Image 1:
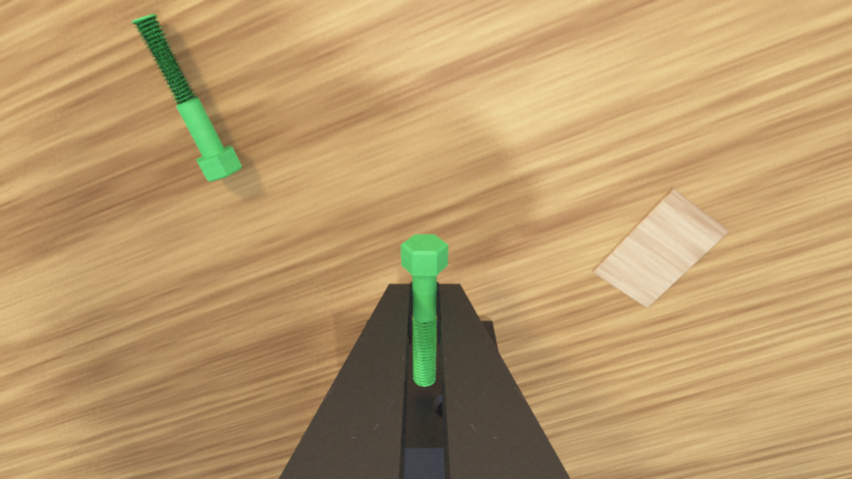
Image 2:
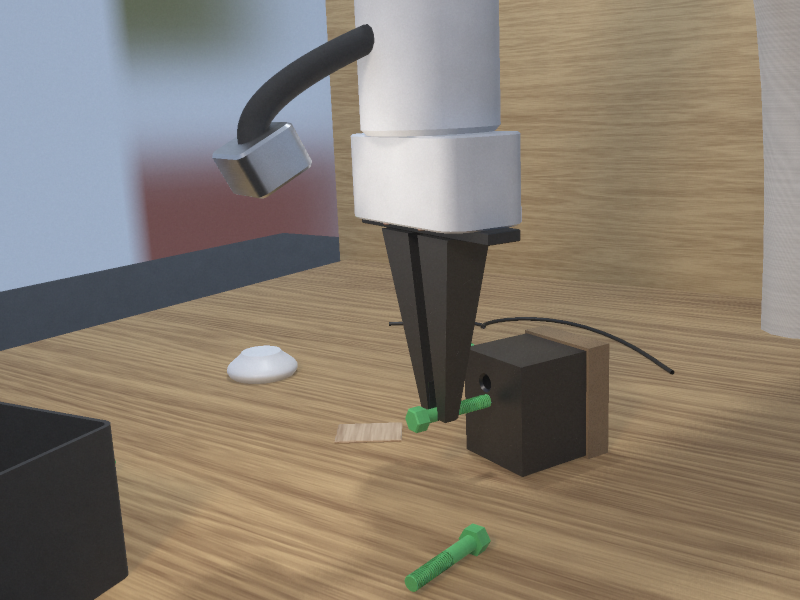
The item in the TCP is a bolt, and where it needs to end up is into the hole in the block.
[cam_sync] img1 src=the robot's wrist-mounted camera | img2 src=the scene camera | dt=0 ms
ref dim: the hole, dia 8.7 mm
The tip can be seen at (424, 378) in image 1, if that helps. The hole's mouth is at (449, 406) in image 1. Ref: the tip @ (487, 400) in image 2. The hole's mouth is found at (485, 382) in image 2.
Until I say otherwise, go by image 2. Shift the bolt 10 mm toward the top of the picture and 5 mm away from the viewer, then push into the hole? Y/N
Yes. It's already straight, so go ahead.
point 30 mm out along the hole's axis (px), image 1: (452, 335)
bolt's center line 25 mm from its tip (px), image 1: (424, 320)
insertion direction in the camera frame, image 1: [0.00, 0.89, 0.46]
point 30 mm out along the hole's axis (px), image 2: (444, 393)
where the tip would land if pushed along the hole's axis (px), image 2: (494, 398)
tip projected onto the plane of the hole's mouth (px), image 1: (424, 390)
